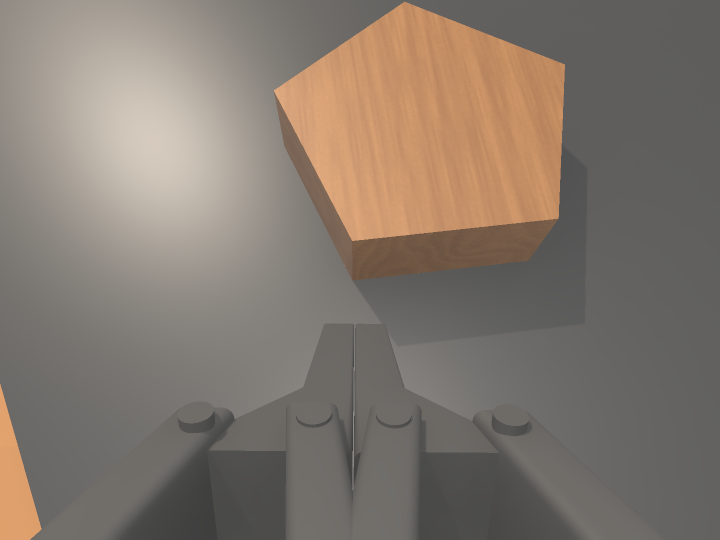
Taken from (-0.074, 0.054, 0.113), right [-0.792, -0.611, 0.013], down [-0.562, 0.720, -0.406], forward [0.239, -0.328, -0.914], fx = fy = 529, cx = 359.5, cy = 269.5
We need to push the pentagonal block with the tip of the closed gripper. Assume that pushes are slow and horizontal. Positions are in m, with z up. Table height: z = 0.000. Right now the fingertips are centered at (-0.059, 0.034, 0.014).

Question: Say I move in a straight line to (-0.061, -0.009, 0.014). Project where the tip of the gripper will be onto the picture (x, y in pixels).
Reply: (484, 216)

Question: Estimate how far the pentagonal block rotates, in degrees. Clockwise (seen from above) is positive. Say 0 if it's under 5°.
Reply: -17
